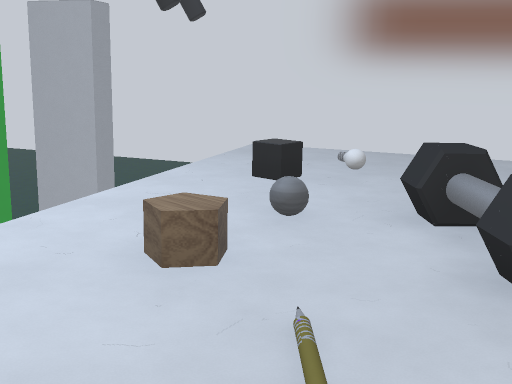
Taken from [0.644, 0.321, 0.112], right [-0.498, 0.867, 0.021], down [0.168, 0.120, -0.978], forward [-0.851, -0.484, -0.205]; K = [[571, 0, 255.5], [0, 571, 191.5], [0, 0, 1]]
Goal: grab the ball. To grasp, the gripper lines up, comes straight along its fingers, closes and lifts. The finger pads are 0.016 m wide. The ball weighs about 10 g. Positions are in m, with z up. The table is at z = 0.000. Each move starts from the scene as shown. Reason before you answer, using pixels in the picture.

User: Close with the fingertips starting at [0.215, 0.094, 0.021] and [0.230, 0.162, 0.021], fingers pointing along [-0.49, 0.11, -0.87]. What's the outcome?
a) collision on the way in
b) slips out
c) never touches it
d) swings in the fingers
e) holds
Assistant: Open fingertips: [273, 180] and [341, 192]
Their height above the table: 0.021 m
Way in: clear.
The fingers overlap it by 0.015 m from their tips.
They meet a corner or a slope.
That's too steep for friction to hold.
Answer: b

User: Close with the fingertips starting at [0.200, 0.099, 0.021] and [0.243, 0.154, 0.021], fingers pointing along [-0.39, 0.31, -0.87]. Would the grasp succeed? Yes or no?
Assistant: Open fingertips: [286, 178] and [325, 194]
Their height above the table: 0.021 m
Way in: clear.
The fingers overlap it by 0.017 m from their tips.
They meet a corner or a slope.
That's too steep for friction to hold.
Answer: No
